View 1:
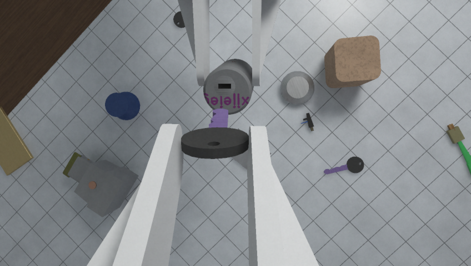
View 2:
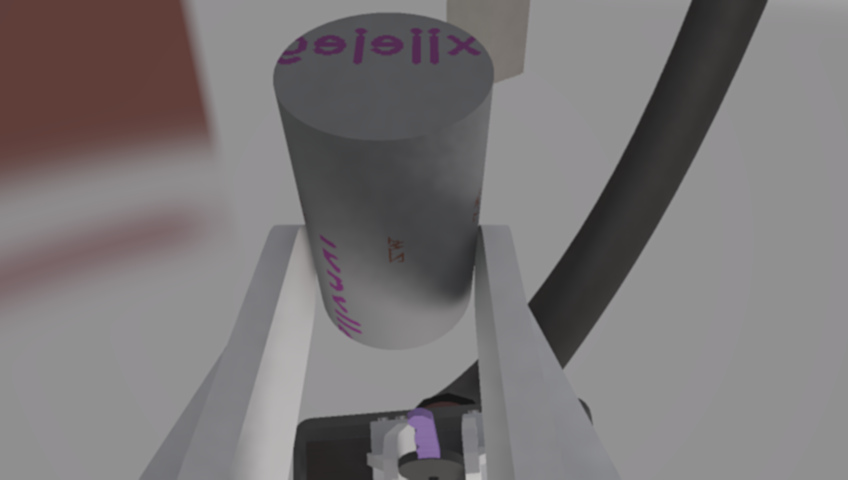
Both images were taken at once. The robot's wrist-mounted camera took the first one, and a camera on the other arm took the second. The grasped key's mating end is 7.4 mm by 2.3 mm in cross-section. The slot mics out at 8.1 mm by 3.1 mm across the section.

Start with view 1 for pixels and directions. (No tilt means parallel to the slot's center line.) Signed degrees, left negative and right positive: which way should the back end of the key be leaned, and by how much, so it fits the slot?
-6°

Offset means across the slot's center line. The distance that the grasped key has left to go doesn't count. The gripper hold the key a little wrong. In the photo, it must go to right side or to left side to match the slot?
Left side

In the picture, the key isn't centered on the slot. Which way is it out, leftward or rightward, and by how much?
Rightward, 5.4 mm

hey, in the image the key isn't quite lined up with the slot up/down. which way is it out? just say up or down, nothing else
down

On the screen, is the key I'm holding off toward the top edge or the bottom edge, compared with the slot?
bottom

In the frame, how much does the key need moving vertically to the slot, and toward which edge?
1.7 mm, toward the top edge
